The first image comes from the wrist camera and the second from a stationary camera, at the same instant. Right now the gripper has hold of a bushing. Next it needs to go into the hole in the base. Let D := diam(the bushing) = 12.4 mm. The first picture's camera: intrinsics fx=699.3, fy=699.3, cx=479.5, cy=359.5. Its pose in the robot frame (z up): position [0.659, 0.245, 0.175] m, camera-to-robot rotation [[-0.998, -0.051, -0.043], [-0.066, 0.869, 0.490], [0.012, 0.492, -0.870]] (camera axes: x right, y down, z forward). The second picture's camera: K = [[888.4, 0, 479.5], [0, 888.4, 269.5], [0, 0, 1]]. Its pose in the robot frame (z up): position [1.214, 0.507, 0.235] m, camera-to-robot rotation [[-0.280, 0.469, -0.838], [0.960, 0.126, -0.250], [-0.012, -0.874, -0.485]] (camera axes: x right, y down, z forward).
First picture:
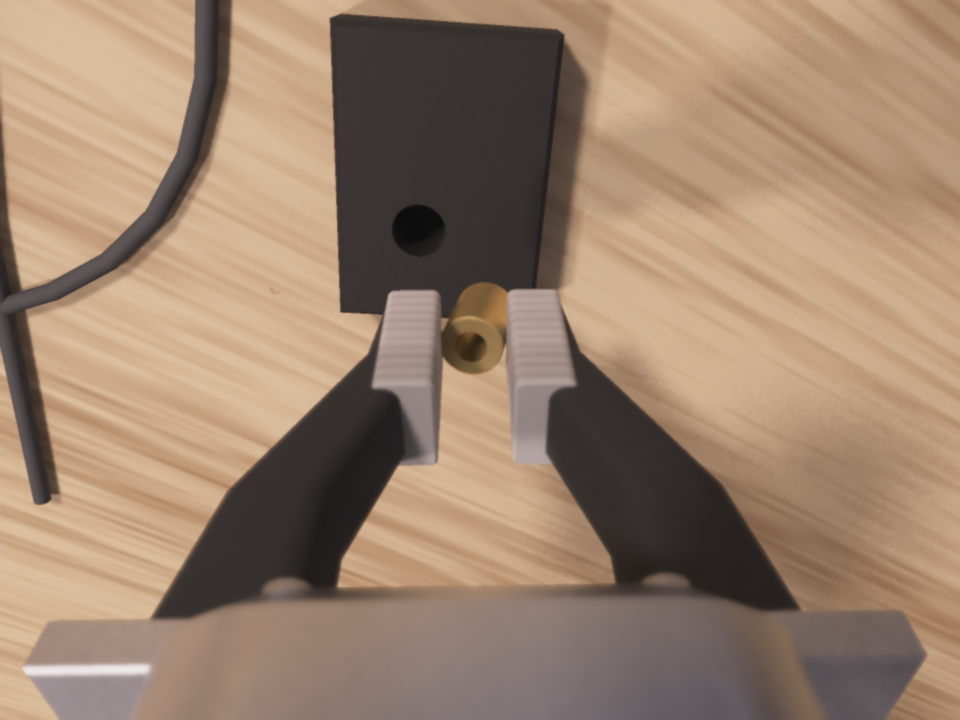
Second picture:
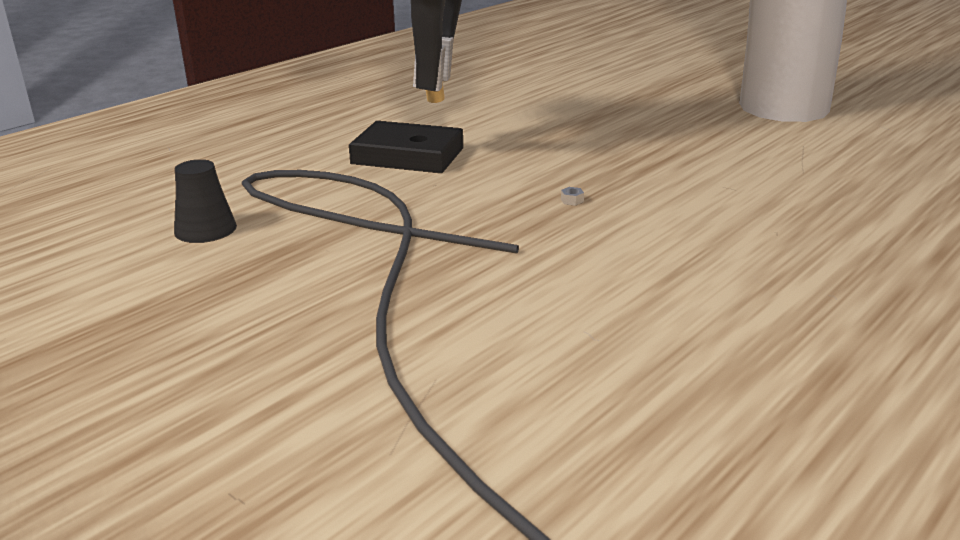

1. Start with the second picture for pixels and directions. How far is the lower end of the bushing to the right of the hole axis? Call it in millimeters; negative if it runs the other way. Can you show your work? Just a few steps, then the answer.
Leading end at [435, 98], hole at [418, 138]
Gap along the axis ≈ 24.2 mm
Pushed straight in, it lands at [437, 131]
Its miss has a component of 18.8 px to the right
Scale that way ≈ 1.43 px/mm
Offset = 18.8 / 1.43 = 13.1 mm
So: +13.1
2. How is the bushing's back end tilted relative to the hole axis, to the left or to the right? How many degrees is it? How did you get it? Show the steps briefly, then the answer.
Leading end at [435, 98]
10 mm back along its center line: [434, 85]
If it were straight, that would be at [435, 84]
The difference has a component of 1.2 px to the left
At about 1.46 px/mm, that's 1.2 / 1.46 = 0.8 mm
Its back end leans asin(0.8 / 10) = 5° that way, so its leading end points to the right
So: 5 degrees left
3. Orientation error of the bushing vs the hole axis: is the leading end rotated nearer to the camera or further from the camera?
Further
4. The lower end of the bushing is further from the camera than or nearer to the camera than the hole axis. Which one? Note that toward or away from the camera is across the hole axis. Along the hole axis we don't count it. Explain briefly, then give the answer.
The second picture: leading end at [435, 98], hole at [418, 138]
The first picture: leading end at [485, 309], hole at [418, 231]
Let g be the gap along the axis, d the offset away from the second picture's camera, and s the offset to the right in the second picture
s ≈ 13.1 mm
In the second picture it looks 26.9 mm out along the axis: 0.94 g + 0.35 d = 26.9
In the first picture it looks 17.1 mm across the axis (right is positive): 0.87 d + 0.49 s = 17.1
Solving: g = 24.0 mm, d = 12.3 mm
So: Further
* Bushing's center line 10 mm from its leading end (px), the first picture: [478, 329]
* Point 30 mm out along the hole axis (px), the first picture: [409, 280]
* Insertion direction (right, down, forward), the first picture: [-0.01, -0.49, 0.87]
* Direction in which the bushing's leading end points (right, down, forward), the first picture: [0.16, -0.45, 0.88]
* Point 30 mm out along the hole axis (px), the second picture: [416, 96]
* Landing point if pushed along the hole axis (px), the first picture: [483, 267]
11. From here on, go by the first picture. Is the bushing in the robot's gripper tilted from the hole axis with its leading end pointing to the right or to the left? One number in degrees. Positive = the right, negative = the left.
+10
